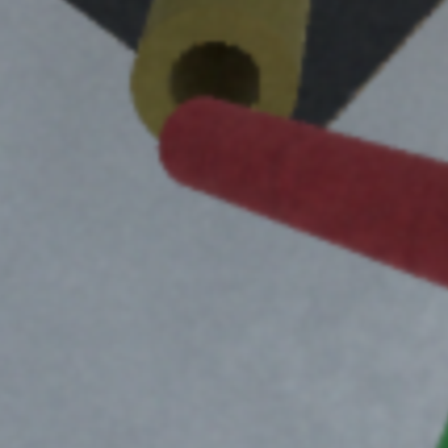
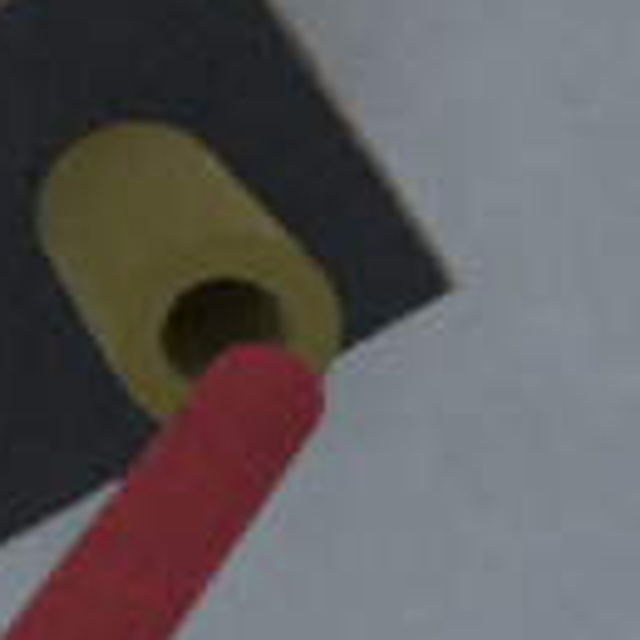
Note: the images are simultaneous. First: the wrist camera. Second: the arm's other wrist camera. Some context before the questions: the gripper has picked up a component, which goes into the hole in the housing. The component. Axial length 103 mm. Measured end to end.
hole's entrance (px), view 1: (214, 83)
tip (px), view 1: (200, 142)
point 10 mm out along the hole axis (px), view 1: (203, 133)
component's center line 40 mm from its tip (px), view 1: (387, 204)
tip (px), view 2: (265, 394)
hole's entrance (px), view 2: (224, 335)
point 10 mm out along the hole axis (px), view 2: (258, 380)
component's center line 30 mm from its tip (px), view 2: (100, 619)
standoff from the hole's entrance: 12.1 mm
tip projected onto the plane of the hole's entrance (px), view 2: (223, 338)
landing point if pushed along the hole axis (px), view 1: (214, 81)
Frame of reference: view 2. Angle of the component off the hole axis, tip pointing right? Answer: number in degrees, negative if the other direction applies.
+30
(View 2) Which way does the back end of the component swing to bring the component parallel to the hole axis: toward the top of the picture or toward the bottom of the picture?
up
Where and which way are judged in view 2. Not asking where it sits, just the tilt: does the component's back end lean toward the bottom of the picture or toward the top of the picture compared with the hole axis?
down
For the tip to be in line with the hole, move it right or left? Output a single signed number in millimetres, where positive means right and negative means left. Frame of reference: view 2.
0.0
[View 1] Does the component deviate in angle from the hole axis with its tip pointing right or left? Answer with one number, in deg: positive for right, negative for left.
-21
